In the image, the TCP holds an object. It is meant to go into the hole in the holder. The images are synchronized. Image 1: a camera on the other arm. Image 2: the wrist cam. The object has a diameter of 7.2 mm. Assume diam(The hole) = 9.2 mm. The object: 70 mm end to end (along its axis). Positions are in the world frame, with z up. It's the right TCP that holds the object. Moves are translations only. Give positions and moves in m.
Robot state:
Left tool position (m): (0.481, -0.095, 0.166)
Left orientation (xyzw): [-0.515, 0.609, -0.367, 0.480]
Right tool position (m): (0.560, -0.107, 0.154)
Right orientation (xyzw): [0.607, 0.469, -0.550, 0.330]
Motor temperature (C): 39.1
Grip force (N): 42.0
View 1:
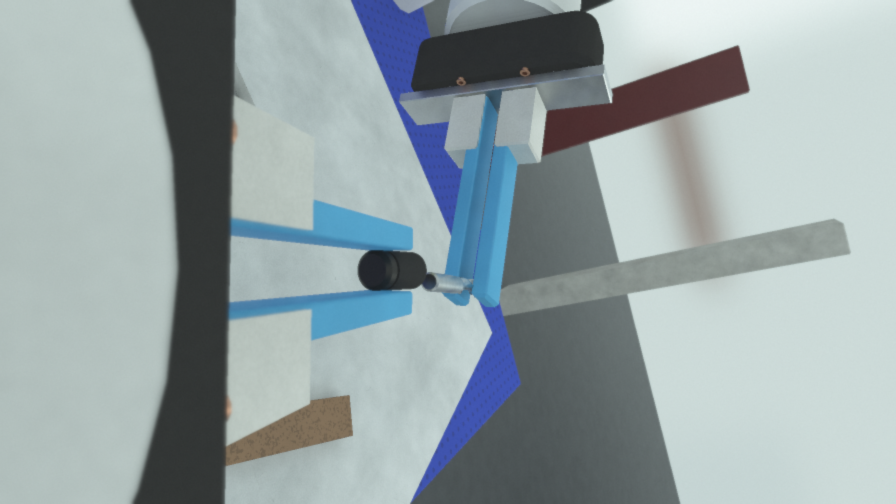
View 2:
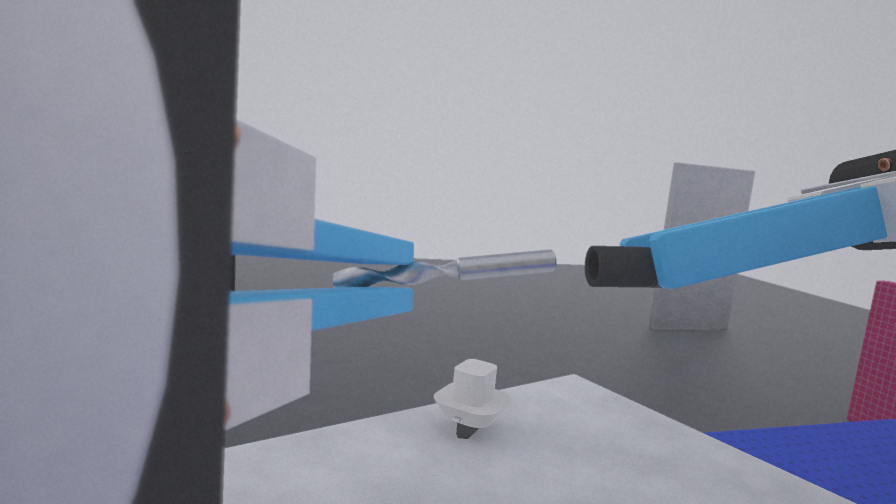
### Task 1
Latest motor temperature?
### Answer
39.1 C
